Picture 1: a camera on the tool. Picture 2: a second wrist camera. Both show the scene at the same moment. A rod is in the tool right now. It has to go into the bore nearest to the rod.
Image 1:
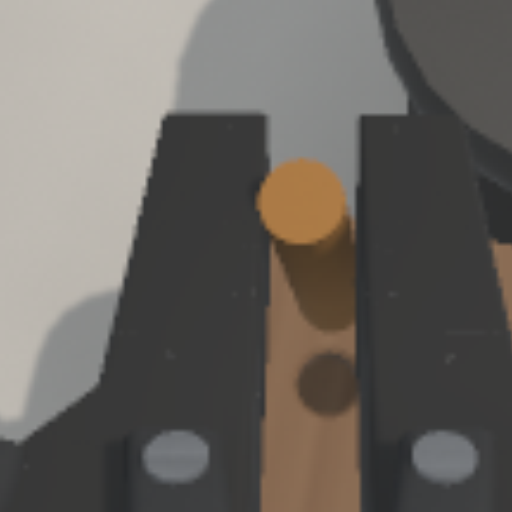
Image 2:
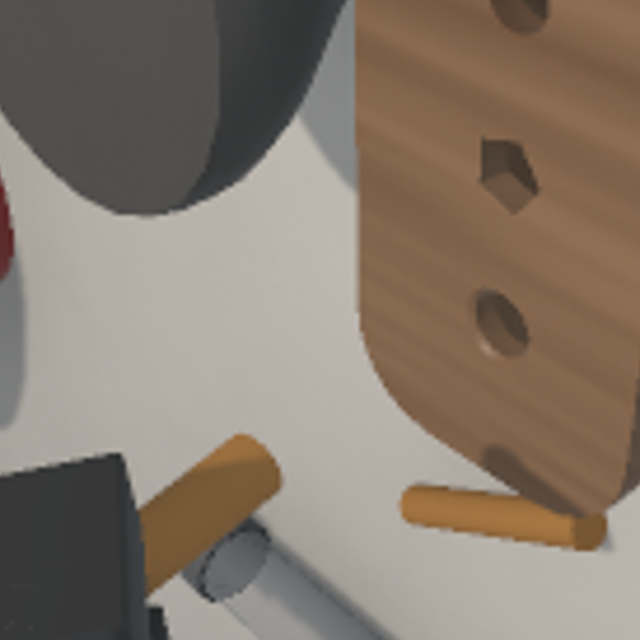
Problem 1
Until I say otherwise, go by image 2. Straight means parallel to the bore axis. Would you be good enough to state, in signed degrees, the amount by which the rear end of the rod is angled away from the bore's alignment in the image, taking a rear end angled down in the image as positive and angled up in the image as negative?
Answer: +6.9°
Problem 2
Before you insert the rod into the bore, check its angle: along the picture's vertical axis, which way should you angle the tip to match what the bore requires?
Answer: Down
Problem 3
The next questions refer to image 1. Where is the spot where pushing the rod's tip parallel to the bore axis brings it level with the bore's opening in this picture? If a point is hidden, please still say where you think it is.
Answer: [328, 375]
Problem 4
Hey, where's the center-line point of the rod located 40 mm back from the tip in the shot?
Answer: [304, 209]
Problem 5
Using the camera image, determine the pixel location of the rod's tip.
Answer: [331, 298]
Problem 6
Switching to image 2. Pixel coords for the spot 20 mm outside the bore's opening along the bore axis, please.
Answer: [362, 407]
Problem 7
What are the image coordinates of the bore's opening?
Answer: [497, 327]
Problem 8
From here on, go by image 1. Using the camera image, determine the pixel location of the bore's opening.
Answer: [327, 381]
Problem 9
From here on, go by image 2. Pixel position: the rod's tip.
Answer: [256, 463]
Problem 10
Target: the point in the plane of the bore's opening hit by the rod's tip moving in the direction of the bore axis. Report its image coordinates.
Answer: [492, 325]
